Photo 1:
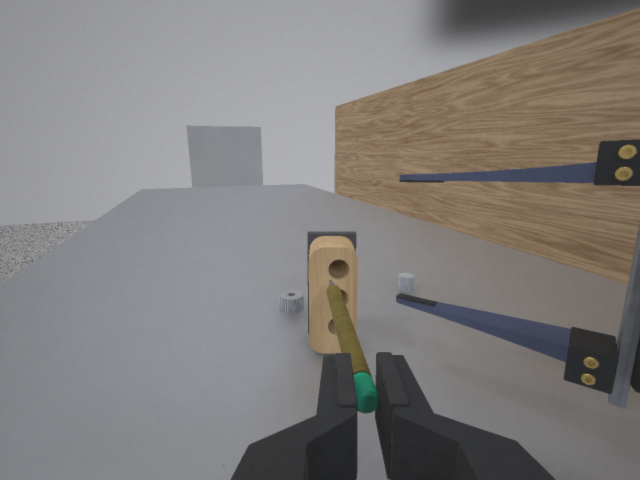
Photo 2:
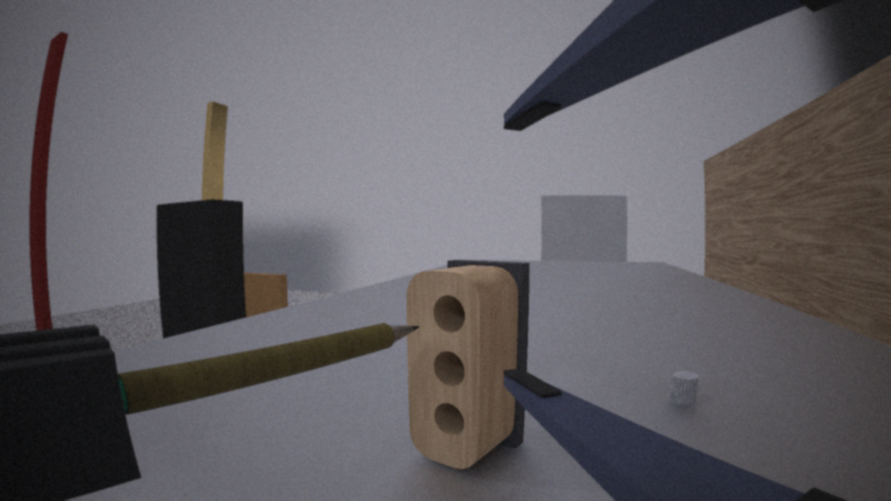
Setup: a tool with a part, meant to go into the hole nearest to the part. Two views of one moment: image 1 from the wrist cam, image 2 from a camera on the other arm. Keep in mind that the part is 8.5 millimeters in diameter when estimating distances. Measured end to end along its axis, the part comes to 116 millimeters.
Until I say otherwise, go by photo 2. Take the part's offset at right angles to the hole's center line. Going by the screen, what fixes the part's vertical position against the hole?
Bring it higher
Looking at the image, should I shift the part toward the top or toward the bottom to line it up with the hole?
Shift it toward the top of the image.
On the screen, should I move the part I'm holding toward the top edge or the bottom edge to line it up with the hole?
top
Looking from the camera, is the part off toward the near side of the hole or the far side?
Far side
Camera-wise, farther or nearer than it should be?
Farther
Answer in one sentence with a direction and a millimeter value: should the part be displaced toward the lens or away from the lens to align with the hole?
It should be displaced 7.2 mm toward the lens.
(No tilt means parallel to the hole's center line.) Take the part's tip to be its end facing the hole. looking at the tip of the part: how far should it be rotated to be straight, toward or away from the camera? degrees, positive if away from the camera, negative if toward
-4°
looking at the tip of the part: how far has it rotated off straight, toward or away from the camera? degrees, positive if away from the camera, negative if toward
+4°
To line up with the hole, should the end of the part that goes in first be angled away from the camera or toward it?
toward
